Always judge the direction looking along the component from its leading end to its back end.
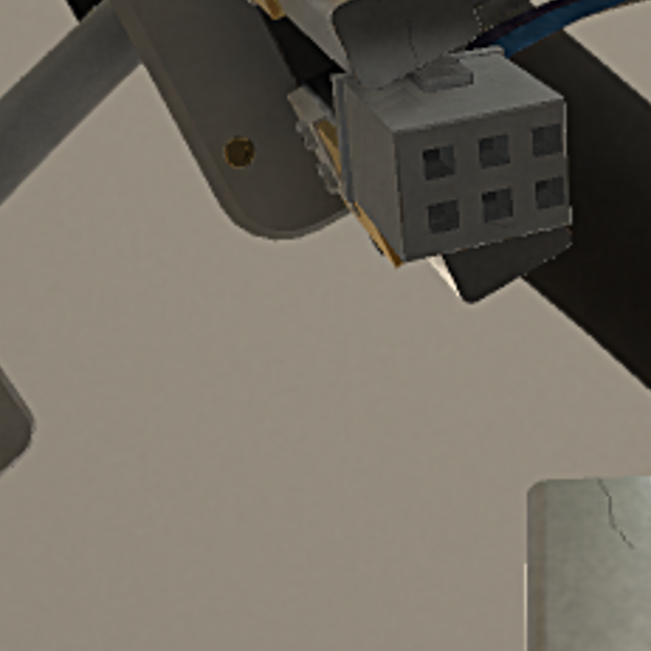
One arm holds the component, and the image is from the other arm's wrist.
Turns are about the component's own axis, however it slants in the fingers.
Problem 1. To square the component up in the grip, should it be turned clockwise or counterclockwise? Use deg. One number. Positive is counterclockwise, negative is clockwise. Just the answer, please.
19
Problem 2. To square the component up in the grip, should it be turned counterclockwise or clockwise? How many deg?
Counterclockwise, 19 degrees
